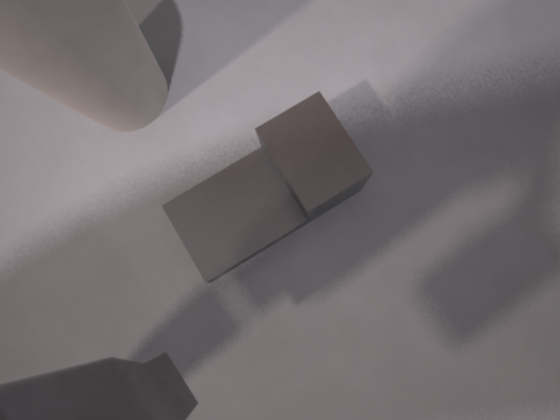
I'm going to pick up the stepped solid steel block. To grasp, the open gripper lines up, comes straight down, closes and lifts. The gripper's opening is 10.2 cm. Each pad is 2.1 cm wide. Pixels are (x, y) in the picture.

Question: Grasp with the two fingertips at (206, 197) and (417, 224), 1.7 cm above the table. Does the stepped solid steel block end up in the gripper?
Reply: No
